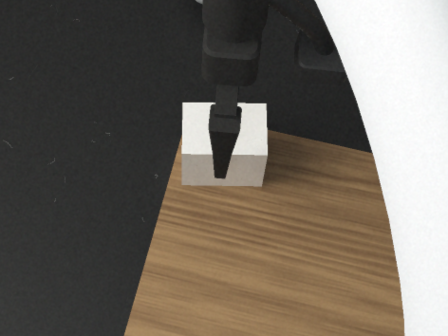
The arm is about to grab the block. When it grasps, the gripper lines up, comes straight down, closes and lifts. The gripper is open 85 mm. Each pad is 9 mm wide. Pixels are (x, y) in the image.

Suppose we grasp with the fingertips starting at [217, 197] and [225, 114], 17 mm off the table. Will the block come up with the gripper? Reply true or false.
true
